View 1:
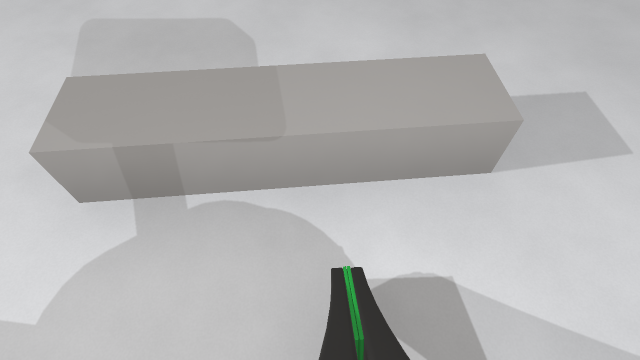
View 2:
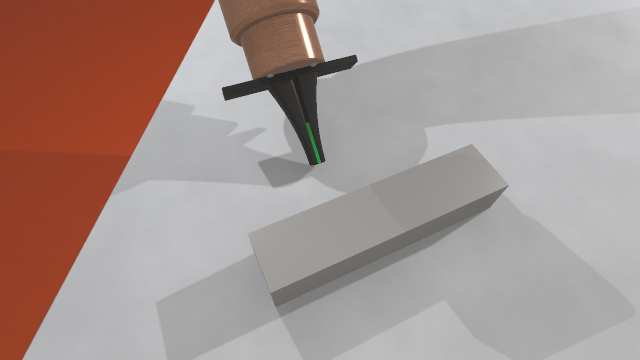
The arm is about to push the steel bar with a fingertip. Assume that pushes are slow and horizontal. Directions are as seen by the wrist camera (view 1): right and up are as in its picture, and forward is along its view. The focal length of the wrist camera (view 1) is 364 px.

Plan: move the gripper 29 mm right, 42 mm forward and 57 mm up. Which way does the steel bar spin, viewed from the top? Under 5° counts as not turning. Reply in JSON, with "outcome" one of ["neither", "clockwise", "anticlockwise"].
{"outcome": "anticlockwise"}

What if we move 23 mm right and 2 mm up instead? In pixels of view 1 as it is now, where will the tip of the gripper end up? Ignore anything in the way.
[414, 278]

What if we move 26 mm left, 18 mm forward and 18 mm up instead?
[276, 224]
